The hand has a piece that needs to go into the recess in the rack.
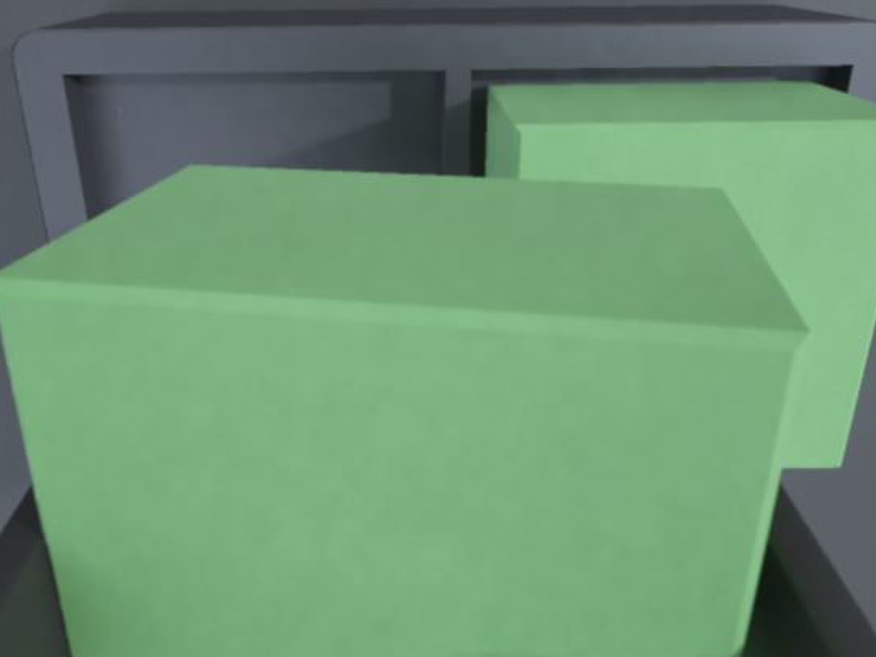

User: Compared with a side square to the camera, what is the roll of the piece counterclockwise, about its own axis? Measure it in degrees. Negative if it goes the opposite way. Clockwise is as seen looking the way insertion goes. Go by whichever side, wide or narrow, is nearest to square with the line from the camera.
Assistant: 14

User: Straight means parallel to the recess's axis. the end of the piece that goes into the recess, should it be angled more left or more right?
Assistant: left

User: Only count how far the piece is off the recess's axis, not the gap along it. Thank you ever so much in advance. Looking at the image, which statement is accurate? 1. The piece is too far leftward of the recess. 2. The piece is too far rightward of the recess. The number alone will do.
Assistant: 2

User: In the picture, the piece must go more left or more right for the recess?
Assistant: More left

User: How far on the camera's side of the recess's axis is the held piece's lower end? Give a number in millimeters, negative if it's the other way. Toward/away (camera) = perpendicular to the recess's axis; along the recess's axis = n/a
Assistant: 4.7

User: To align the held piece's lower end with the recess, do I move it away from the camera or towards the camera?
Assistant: away

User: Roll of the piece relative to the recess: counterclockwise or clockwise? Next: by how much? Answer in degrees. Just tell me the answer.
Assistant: clockwise, 1 deg
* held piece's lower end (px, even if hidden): [440, 407]
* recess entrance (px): [269, 254]
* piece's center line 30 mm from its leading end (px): [374, 624]
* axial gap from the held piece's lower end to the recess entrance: 46.9 mm
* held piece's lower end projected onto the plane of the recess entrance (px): [425, 251]
